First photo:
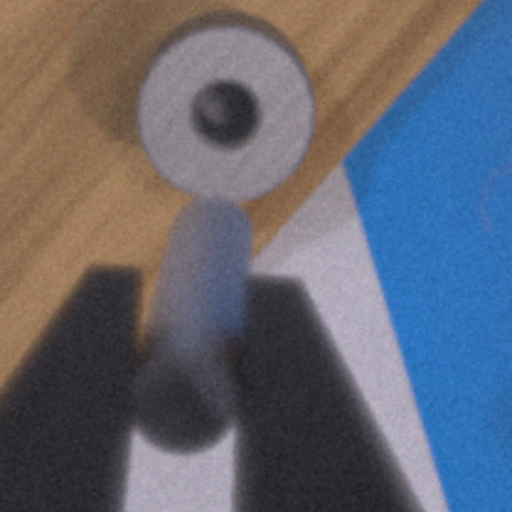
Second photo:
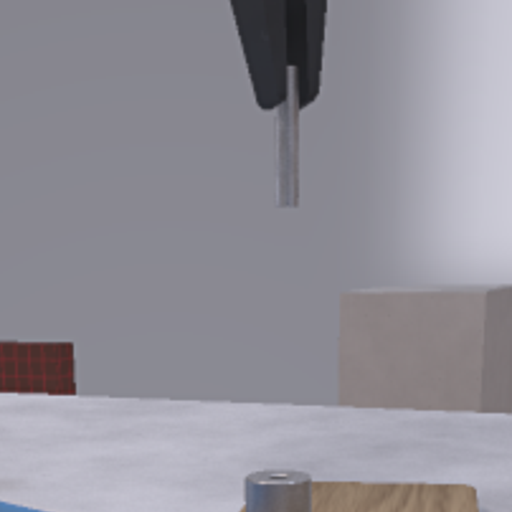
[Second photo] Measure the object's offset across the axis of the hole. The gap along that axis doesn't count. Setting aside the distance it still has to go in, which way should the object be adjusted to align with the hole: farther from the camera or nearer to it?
Farther
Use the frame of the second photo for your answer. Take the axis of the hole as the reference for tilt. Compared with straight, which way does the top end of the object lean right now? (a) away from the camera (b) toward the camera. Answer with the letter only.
a
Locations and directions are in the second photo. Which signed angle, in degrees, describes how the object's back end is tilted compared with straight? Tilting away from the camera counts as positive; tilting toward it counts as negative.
+4°
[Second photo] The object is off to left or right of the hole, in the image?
Right
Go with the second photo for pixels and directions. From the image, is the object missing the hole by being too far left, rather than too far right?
No
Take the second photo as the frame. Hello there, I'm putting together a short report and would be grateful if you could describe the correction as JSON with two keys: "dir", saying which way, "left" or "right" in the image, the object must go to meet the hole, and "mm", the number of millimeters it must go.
{"dir": "left", "mm": 2.3}
